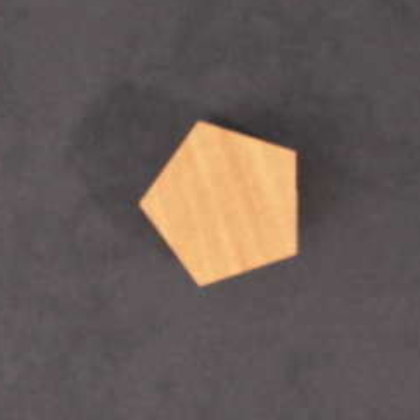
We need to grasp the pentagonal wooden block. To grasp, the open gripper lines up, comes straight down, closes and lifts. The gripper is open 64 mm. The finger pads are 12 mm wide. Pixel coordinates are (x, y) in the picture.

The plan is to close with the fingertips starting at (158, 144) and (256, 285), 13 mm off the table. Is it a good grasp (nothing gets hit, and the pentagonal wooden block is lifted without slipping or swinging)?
Yes
